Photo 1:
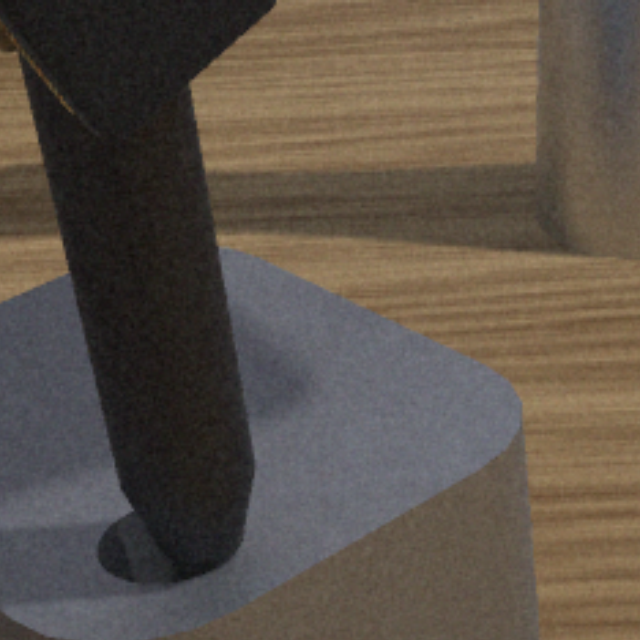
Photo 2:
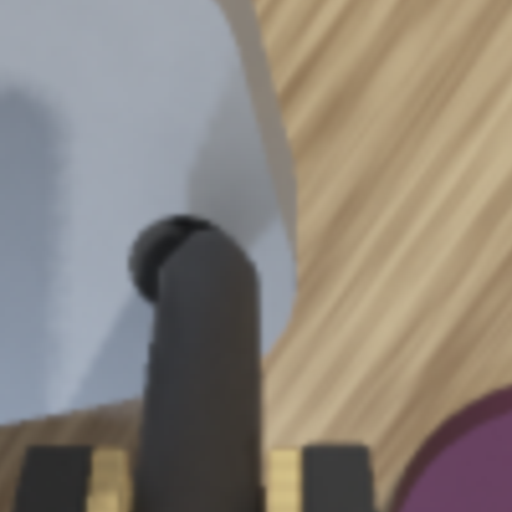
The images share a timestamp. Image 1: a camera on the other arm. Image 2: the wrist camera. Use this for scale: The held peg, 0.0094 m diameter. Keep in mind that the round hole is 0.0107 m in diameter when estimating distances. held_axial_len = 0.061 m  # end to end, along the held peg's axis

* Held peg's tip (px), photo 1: [201, 537]
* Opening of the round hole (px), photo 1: [170, 540]
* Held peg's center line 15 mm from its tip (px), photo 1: [163, 354]
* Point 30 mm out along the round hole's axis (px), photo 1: [77, 141]
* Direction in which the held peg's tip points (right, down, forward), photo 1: [0.03, 0.73, 0.69]
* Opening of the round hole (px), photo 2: [183, 265]
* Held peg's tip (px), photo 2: [210, 257]
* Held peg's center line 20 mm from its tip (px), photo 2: [204, 370]
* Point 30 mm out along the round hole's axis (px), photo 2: [151, 450]
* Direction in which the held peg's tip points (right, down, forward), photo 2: [-0.03, -0.29, 0.96]
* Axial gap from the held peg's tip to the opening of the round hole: 1.2 mm
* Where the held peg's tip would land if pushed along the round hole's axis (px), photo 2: [211, 252]
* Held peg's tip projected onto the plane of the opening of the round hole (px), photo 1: [204, 551]
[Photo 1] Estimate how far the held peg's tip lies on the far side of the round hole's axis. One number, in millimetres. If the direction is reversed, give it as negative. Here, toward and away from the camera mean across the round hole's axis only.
-2.2
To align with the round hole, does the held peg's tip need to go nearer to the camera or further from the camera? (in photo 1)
Further
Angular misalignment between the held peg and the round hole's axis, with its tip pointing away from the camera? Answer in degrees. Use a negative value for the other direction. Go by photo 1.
2
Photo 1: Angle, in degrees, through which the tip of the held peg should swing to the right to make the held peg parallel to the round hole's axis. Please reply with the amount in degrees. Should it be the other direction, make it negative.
1
